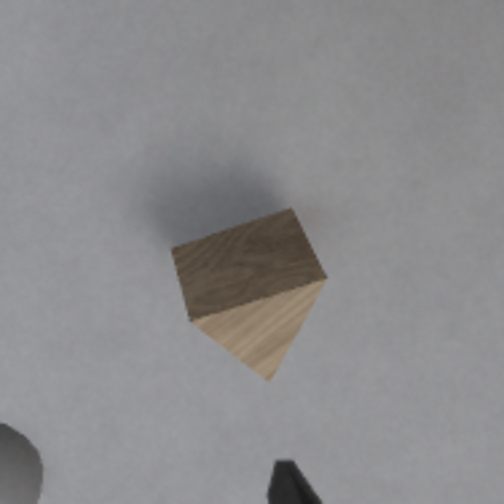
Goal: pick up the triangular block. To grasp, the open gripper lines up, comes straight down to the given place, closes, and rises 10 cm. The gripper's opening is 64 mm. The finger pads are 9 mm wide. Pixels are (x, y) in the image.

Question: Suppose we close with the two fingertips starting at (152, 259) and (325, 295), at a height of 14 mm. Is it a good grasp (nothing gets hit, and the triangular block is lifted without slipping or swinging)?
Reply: Yes.
